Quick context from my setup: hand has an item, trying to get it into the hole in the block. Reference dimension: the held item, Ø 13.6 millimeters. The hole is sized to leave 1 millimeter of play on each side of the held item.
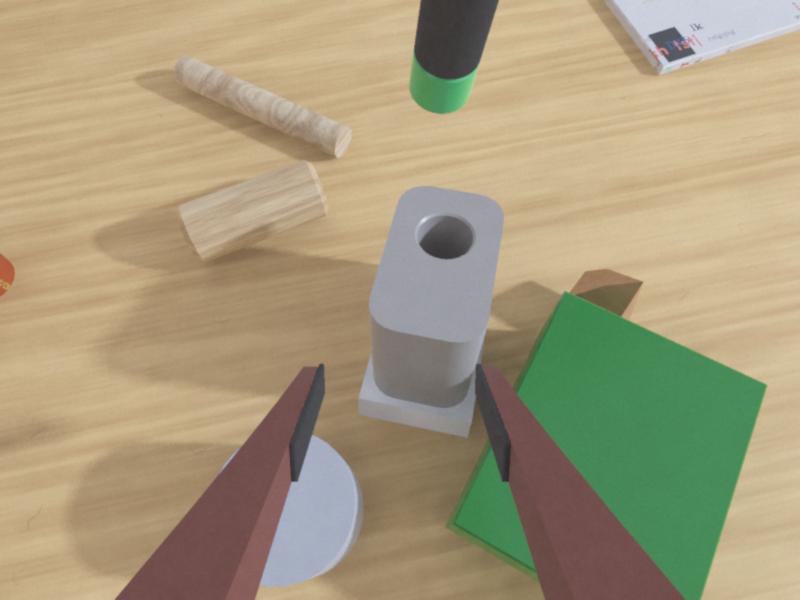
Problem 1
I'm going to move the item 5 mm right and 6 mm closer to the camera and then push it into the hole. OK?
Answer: No. Tilt the item's back end 6 degrees left and 16 degrees farther from the camera, pivoting on its leading end. Then make that move, and slide it straight in.
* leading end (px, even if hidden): x=439, y=89
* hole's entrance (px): x=445, y=235
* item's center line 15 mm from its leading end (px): x=450, y=40
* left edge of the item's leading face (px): x=413, y=86
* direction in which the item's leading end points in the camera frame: [-0.08, 0.28, 0.96]
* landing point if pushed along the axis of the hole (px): x=428, y=217
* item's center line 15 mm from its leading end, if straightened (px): x=444, y=24
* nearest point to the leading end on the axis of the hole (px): x=461, y=109
